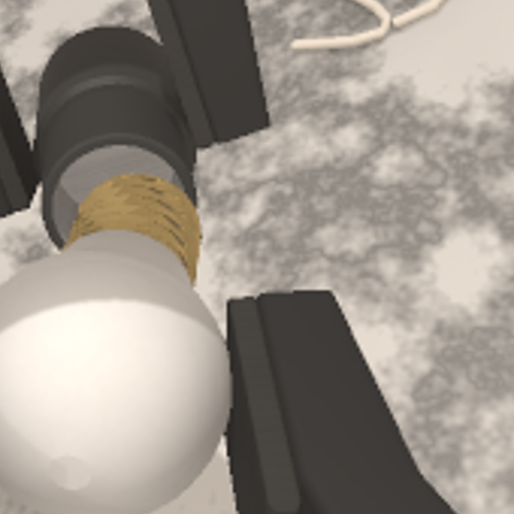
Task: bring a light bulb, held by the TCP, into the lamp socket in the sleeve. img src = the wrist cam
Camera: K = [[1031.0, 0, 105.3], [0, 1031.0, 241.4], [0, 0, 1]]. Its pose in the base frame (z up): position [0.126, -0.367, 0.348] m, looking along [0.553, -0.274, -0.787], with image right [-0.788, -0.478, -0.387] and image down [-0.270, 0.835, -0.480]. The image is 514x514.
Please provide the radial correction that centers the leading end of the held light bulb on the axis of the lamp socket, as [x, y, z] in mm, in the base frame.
[1.5, 1.3, 0.3]
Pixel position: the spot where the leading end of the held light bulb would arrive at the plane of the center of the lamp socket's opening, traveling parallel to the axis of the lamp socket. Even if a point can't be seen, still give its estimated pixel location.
(136, 203)
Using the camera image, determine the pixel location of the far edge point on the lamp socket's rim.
(125, 266)
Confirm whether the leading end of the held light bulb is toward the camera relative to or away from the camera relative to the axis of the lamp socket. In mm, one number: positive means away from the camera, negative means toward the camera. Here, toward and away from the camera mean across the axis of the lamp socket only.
-0.4
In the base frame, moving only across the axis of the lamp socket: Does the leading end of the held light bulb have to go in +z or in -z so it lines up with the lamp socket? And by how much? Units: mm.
0.3 mm +z
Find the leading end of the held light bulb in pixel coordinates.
(139, 228)
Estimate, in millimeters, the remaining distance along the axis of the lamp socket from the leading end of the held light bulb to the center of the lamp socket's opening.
6.4 mm
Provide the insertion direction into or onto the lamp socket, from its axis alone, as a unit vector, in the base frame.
[0.63, -0.62, -0.47]
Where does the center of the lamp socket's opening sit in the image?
(119, 207)
